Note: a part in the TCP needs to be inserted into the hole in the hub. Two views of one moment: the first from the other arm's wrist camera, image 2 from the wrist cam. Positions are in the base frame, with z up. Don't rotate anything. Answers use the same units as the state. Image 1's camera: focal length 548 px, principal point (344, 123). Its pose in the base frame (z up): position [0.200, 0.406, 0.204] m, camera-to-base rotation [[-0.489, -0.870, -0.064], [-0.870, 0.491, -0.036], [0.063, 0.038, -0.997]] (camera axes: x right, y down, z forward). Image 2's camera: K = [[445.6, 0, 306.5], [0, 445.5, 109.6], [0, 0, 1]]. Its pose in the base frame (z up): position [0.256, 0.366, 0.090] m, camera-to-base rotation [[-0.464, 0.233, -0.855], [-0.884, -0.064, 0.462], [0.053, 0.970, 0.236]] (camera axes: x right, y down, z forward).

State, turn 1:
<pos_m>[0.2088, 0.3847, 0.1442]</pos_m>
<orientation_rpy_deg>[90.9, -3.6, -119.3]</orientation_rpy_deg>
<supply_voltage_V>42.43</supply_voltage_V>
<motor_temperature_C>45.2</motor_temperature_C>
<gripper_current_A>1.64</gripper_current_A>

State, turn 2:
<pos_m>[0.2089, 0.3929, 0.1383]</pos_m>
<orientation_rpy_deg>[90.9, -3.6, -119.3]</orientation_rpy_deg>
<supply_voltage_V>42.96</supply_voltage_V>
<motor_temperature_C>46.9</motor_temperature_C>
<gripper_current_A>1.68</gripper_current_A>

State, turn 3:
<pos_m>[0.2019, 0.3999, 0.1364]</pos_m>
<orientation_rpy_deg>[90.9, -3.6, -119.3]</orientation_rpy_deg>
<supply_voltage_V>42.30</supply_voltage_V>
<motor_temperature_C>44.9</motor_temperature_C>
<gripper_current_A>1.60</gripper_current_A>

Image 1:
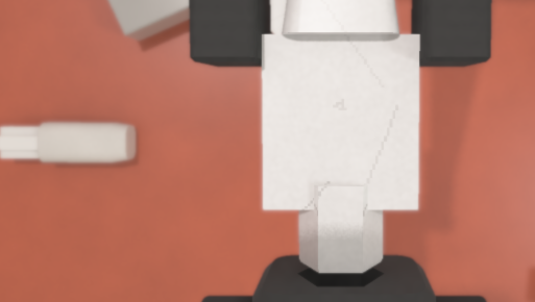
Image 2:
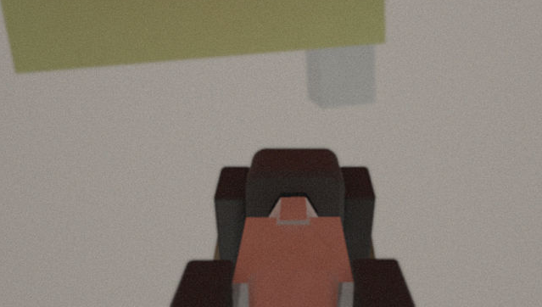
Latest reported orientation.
[90.9, -3.6, -119.3]
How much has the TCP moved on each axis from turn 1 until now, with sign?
[-0.0069, 0.0152, -0.0078]
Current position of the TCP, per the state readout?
[0.2019, 0.3999, 0.1364]
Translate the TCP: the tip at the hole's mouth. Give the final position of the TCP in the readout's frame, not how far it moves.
[0.2006, 0.4006, 0.1364]
